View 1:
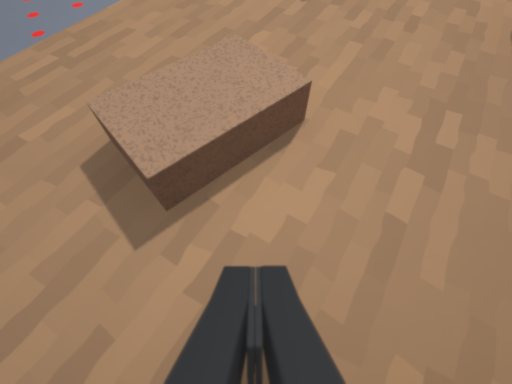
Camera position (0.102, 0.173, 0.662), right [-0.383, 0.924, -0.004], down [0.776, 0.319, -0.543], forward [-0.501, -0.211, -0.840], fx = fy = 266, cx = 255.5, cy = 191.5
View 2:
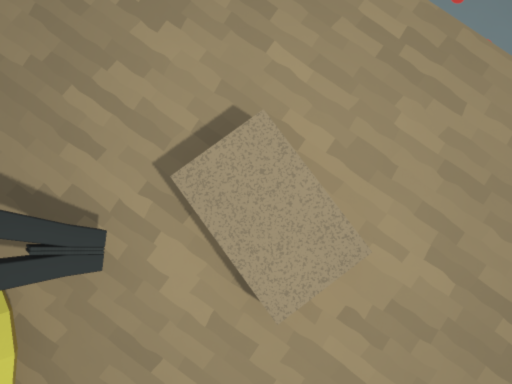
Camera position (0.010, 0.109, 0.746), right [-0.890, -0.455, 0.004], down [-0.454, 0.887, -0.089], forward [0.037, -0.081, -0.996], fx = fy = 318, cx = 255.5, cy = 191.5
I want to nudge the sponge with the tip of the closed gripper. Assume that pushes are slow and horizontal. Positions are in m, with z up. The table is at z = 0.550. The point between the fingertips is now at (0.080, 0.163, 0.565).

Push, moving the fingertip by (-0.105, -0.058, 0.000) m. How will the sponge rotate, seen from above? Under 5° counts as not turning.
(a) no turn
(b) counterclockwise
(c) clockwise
b

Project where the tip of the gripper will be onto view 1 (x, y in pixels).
(232, 80)

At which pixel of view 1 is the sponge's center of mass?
(206, 111)
